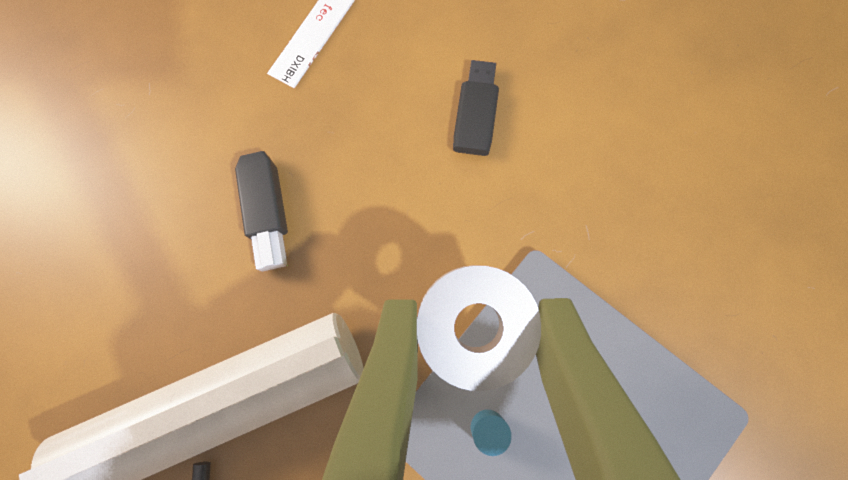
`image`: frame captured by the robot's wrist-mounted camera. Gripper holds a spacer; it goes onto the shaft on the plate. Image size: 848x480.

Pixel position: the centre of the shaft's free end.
(492,435)
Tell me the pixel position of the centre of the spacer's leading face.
(475,323)
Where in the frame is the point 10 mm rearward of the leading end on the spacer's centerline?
(478,328)
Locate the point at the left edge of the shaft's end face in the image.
(472,435)
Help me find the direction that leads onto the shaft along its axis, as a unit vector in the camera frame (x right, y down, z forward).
[0.05, 0.21, 0.98]
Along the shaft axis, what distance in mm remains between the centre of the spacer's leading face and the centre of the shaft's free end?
Can't tell exactly when looking along the axis: probably 17 to 37 mm. A side view would settle it.
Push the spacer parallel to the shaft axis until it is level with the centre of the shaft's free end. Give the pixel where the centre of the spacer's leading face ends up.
(470,328)
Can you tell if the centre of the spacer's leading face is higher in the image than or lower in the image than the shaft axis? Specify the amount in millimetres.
Higher, 38.6 mm
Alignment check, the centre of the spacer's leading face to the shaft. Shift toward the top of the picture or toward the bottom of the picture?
Down
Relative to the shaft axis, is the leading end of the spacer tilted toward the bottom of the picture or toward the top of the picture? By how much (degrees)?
Up, 10 degrees
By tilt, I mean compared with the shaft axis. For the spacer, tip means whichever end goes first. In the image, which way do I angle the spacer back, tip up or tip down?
Tip down
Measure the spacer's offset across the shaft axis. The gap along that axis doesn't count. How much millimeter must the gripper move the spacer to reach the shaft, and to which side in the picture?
6.9 mm to the right
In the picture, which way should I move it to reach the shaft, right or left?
right
